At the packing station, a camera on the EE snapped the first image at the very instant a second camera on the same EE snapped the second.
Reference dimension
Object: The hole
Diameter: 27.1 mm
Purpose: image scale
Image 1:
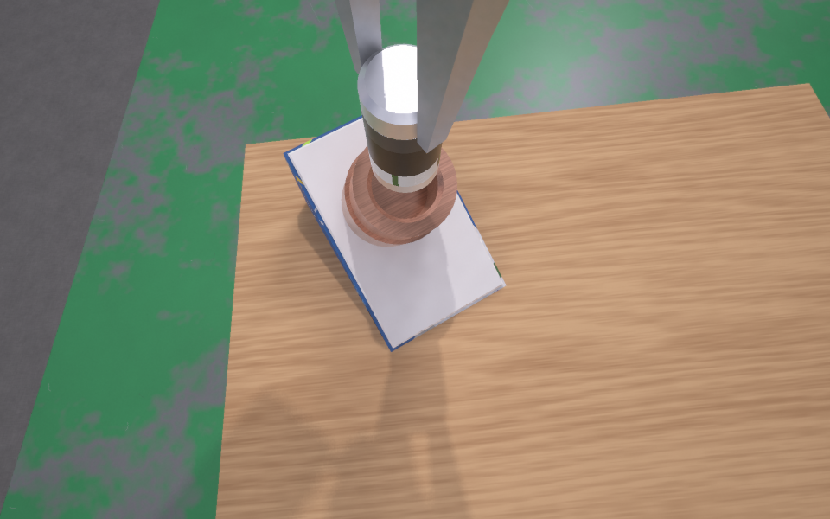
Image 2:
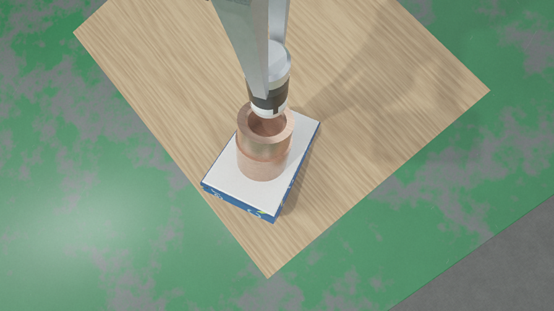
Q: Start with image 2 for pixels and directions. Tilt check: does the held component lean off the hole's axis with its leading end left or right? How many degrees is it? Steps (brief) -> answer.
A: Leading end at (268, 102)
10 mm back along its center line: (268, 95)
If it were straight, that would be at (269, 91)
The difference has a component of 1.2 px left
At about 1.66 px/mm, that's 1.2 / 1.66 = 0.7 mm
Its back end leans asin(0.7 / 10) = 4° that way, so its leading end points right
=> Right, 4 deg

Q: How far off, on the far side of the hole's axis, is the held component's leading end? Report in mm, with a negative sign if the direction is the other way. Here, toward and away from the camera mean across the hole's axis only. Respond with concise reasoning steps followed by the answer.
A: Image 2: leading end at (268, 102), hole at (266, 119)
Image 1: leading end at (405, 163), hole at (405, 184)
Let g be the gap along the axis, d the offset away from image 2's camera, and s the offset to the right in image 2
s ≈ 0.5 mm
In image 2 it looks 10.9 mm out along the axis: 0.62 g + 0.79 d = 10.9
In image 1 it looks -5.4 mm across the axis (down is positive): 0.99 d + 0.11 s = -5.4
Solving: g = 24.6 mm, d = -5.5 mm
=> -5.5

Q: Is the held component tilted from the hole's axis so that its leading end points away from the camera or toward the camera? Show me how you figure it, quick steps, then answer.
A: Leading end at (268, 102)
10 mm back along its center line: (268, 95)
If it were straight, that would be at (269, 91)
The difference has a component of 3.5 px toward the camera
At about 1.22 px/mm, that's 3.5 / 1.22 = 2.9 mm
Its back end leans asin(2.9 / 10) = 17° that way, so its leading end points away from the camera
=> Away
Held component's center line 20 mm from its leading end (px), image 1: (404, 134)
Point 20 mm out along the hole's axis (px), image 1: (415, 175)
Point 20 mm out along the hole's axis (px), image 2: (268, 101)
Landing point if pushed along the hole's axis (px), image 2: (266, 125)
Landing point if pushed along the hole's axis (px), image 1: (394, 175)

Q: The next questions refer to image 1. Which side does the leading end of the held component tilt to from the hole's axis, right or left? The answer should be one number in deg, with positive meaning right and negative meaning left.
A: 10

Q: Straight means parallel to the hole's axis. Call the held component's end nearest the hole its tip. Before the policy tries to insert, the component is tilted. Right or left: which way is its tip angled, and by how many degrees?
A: Right, 10 degrees
